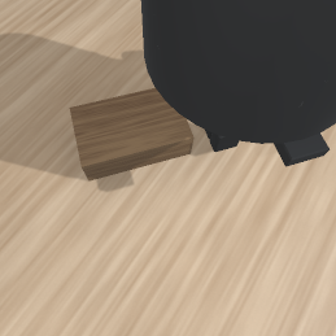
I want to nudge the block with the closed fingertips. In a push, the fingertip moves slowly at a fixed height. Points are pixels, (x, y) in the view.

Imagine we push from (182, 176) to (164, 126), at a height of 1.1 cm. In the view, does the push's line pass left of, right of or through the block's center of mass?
Right of it

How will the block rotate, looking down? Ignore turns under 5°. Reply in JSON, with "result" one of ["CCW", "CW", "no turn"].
{"result": "CCW"}
